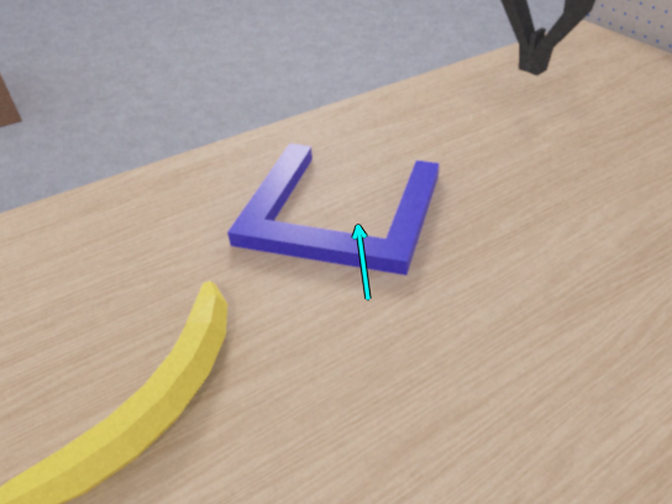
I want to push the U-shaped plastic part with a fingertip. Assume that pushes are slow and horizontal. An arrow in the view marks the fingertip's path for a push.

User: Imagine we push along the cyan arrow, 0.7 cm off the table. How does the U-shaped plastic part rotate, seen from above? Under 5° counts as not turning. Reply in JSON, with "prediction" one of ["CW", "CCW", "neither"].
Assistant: {"prediction": "CCW"}

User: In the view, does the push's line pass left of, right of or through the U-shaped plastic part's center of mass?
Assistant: Right of it

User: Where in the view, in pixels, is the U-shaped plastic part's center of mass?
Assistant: [335, 212]

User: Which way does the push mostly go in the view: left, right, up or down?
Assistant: up
